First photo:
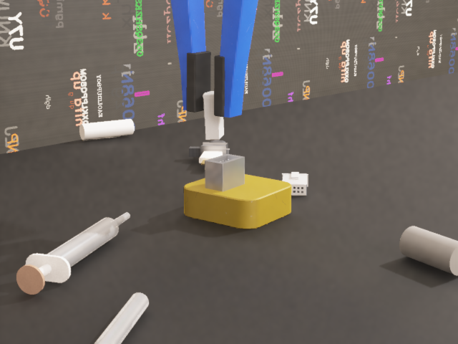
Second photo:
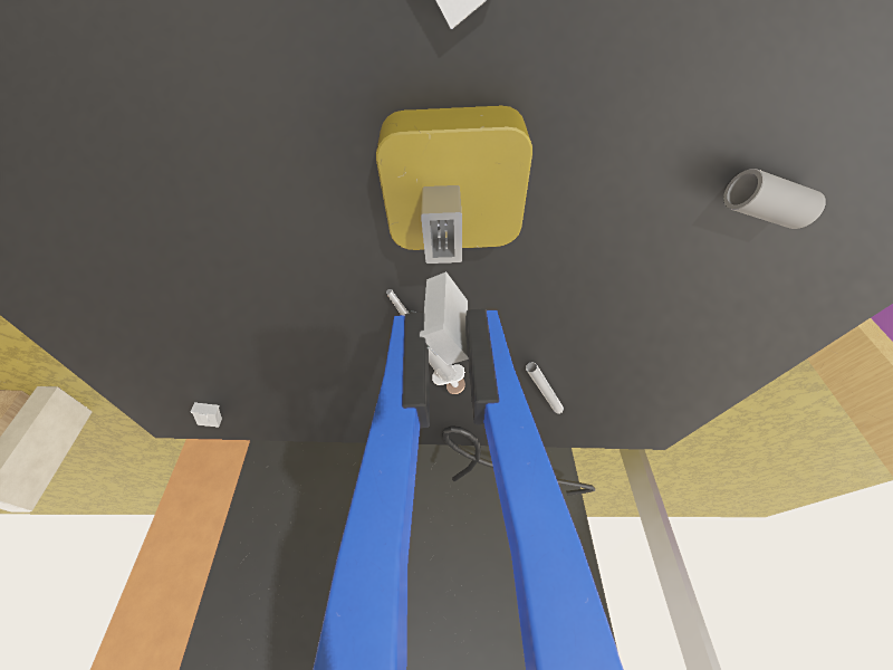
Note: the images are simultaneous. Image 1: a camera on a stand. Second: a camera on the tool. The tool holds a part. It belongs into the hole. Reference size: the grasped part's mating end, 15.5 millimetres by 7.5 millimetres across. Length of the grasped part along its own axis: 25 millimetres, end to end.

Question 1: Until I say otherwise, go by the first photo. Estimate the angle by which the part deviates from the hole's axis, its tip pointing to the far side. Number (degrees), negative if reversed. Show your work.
If it were straight, the part would be seen about 78° from end-on
It's seen about 80° from end-on
Its tail end leans 80 - 78 = 2° to the far side, so its tip points to the near side
Final answer: -2
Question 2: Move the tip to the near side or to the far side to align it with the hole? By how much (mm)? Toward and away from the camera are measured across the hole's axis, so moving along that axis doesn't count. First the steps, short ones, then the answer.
The first photo: tip at (215,137), hole at (224,158)
The second photo: tip at (447,289), hole at (442,239)
Let g be the gap along the axis, d the offset away from the first photo's camera, and s the offset to the right in the first photo
s ≈ -5.4 mm
In the first photo it looks 11.8 mm out along the axis: 0.97 g + 0.23 d = 11.8
In the second photo it looks 16.9 mm out along the axis: 0.62 g - 0.61 d - 0.49 s = 16.9
Solving: g = 14.3 mm, d = -8.9 mm
Final answer: Far side, 8.9 mm
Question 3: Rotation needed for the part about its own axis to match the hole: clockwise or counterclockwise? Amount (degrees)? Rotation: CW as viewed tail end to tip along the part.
Clockwise, 27 deg
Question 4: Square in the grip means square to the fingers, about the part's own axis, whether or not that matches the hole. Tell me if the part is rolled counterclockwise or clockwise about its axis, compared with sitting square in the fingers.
Counterclockwise
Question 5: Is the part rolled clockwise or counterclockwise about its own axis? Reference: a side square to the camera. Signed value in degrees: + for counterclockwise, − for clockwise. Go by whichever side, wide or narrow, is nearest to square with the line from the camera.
-11
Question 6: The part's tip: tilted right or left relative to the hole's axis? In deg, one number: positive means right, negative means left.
2
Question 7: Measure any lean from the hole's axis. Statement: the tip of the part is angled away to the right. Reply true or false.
true
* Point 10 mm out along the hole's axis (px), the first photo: (224,141)
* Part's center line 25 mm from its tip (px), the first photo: (213,92)
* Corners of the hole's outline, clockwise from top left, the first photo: (210,160), (227,155), (238,157), (221,162)
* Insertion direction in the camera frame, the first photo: [0.00, 0.97, 0.25]
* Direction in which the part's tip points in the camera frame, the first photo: [0.04, 0.98, 0.21]
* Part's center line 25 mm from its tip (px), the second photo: (445,348)
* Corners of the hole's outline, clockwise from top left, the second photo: (429,220), (453,219), (454,256), (432,257)
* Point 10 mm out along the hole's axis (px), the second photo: (443,258)
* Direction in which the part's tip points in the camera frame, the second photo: [0.03, -0.79, 0.61]
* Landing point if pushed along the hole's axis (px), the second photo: (446,262)
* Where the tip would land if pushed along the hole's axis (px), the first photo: (215,162)
